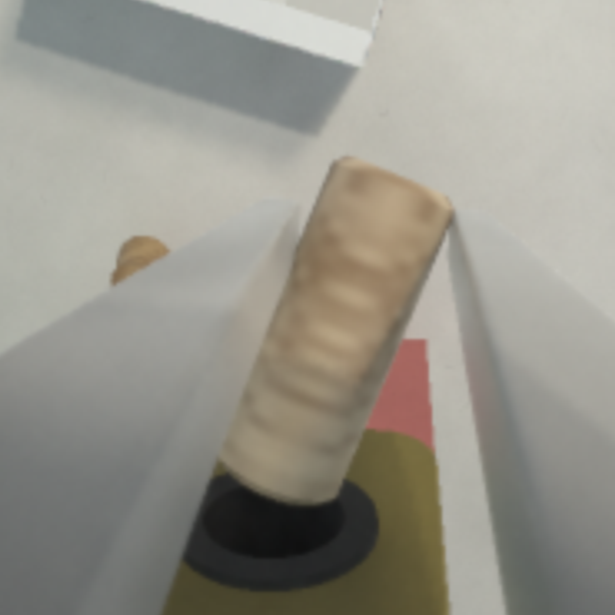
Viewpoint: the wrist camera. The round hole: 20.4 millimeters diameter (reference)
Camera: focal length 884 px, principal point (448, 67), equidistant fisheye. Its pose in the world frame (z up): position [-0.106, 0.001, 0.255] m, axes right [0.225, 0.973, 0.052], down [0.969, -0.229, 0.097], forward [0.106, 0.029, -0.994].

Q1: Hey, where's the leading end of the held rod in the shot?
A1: (272, 478)
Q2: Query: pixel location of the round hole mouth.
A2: (273, 517)
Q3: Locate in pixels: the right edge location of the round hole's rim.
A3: (344, 512)
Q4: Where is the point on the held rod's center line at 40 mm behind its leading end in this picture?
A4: (379, 221)
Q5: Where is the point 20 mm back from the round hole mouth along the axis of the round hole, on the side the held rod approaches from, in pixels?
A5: (263, 395)
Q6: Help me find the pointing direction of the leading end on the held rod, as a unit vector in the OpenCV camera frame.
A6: [-0.38, 0.91, -0.16]
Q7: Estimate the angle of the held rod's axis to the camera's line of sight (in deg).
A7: 70.5°
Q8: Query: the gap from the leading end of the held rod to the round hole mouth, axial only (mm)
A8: 6 mm
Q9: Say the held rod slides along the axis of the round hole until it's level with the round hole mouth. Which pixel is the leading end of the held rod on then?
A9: (275, 512)
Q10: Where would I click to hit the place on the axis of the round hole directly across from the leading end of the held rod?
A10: (270, 482)
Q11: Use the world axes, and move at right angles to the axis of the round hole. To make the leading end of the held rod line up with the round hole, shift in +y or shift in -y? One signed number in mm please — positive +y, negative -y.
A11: 0
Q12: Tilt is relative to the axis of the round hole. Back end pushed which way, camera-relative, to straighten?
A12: Toward the camera.
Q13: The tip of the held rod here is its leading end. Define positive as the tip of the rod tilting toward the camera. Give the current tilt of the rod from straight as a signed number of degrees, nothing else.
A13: 10.3
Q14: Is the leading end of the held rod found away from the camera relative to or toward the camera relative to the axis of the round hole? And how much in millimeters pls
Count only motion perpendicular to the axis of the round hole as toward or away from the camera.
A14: away, 1 mm
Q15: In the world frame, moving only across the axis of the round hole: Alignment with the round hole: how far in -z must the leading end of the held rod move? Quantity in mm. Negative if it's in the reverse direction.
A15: -1
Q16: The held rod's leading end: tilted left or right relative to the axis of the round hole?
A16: left
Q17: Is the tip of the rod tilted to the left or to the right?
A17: The tip is tilted to the left.
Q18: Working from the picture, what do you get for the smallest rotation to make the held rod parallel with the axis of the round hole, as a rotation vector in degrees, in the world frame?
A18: [3, 13, 23]
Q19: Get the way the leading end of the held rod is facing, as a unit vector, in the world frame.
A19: [0.78, -0.58, 0.23]
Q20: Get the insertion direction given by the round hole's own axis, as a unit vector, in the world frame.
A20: [0.97, -0.23, 0.00]
